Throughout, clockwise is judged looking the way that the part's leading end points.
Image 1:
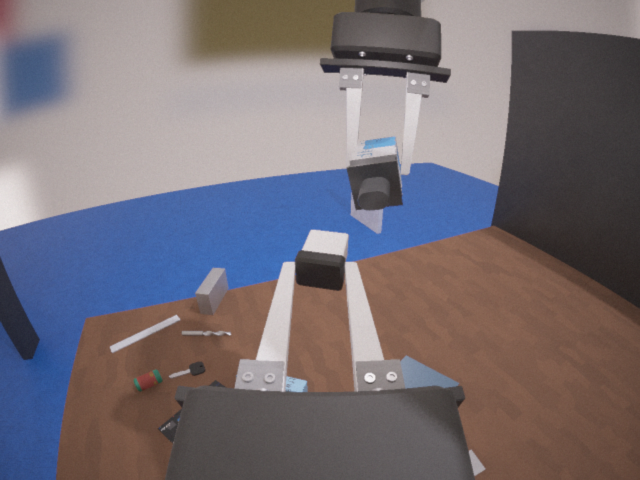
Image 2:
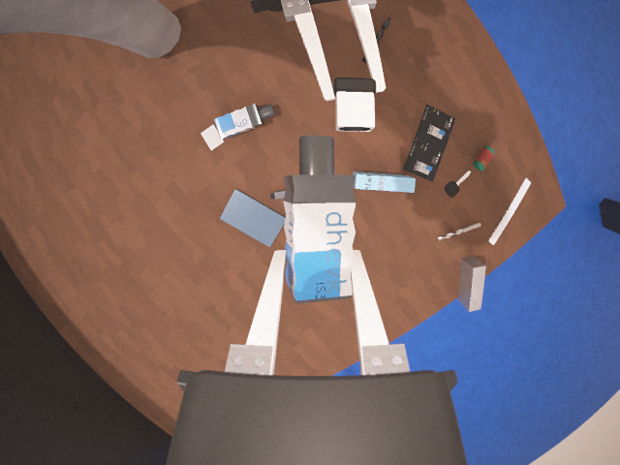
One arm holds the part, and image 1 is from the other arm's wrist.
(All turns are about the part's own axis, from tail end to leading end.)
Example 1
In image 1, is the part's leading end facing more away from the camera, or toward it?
toward
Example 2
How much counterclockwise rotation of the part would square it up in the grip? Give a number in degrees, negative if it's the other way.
14.2
